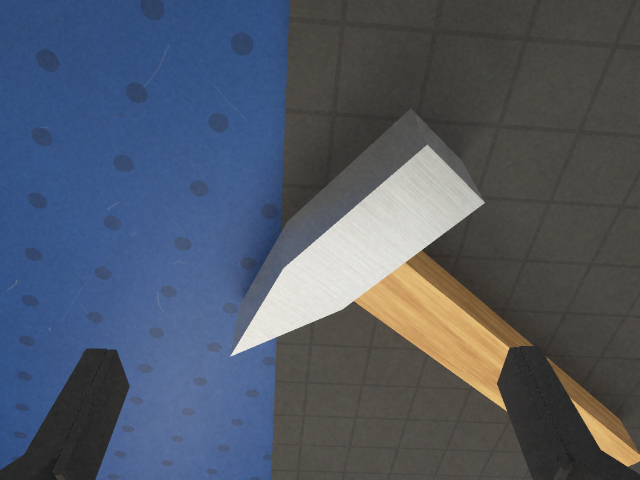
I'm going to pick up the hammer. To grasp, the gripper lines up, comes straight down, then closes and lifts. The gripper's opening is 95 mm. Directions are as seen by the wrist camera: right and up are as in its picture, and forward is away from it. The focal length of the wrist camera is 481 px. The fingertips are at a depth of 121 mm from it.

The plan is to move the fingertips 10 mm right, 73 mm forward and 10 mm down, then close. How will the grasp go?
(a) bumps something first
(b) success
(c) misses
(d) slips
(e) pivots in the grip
a
